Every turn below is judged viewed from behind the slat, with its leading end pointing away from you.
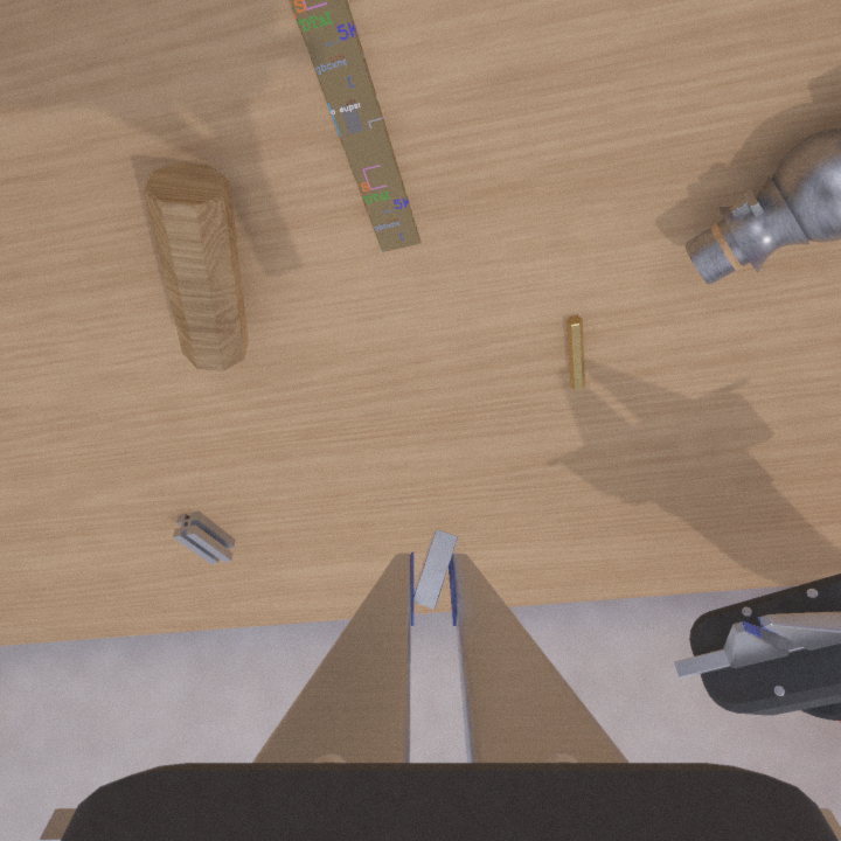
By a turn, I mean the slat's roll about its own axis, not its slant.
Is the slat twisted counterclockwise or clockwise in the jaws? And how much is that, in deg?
19 deg clockwise
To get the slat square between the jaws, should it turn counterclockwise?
yes
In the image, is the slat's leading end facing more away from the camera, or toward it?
away
